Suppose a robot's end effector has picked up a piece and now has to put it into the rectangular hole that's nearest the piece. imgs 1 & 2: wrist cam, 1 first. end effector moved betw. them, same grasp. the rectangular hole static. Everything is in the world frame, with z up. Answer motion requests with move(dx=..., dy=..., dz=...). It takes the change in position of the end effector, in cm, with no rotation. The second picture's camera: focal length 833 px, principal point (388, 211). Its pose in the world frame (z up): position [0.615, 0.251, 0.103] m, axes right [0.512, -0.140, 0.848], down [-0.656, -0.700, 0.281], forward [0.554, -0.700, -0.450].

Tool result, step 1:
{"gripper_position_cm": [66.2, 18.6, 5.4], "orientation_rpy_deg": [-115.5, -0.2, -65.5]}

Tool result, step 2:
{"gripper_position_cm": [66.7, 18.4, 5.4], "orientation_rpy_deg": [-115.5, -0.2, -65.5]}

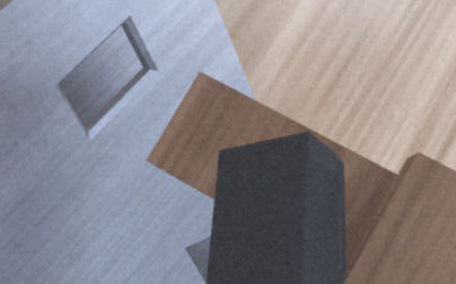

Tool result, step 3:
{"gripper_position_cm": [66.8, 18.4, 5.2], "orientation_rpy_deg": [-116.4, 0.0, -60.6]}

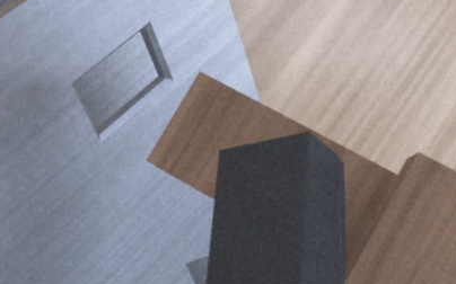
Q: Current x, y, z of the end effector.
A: [66.8, 18.4, 5.2]
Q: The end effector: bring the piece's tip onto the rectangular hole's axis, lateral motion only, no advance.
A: move(dx=0.4, dy=0.0, dz=0.0)
